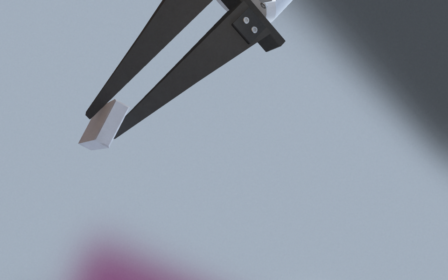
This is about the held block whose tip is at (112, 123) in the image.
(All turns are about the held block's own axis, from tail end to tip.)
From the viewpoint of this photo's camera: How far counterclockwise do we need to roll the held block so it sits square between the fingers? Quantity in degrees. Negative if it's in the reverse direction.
-17
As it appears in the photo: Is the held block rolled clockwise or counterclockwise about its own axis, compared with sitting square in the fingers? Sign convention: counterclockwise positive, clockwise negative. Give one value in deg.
17
